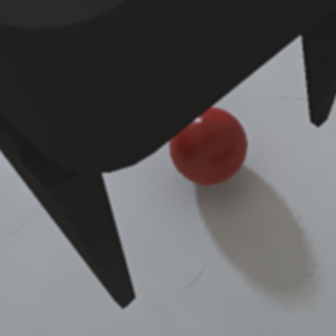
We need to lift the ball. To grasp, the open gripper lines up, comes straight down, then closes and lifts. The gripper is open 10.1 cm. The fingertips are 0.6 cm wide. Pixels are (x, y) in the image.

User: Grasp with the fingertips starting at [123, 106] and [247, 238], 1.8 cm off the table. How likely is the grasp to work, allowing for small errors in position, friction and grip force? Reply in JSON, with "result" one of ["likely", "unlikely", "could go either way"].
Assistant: {"result": "unlikely"}
